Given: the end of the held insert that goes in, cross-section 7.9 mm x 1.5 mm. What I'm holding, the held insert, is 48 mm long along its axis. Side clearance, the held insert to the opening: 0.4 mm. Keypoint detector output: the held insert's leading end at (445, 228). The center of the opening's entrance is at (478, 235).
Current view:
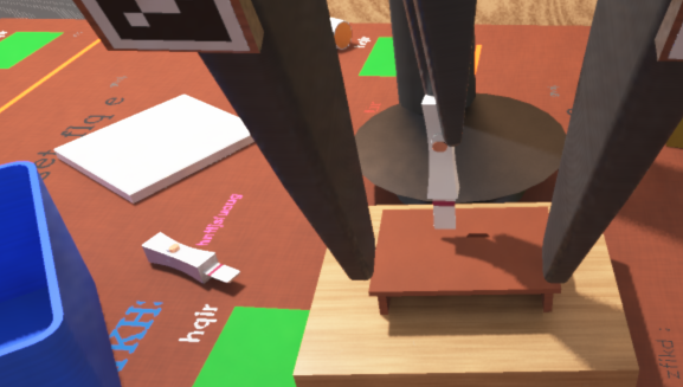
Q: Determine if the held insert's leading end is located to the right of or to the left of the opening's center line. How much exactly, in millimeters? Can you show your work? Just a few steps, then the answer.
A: Lower end at (445, 228), opening at (478, 235)
Gap along the axis ≈ 3.7 mm
Pushed straight in, it lands at (445, 236)
Its miss has a component of 32.4 px to the left
Scale that way ≈ 2.7 px/mm
Offset = 32.4 / 2.7 = 12.0 mm
Answer: Left, 12.0 mm
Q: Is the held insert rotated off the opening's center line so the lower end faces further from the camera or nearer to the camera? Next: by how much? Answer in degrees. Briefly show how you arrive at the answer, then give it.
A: If it were straight, the held insert would be seen about 53° from end-on
It's seen about 62° from end-on
Its top leans 62 - 53 = 9° further from the camera, so its lower end points nearer to the camera
Answer: Nearer, 9 deg
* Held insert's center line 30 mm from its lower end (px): (441, 151)
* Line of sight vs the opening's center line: 52 deg
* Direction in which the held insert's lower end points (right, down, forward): [0.02, 0.87, 0.49]
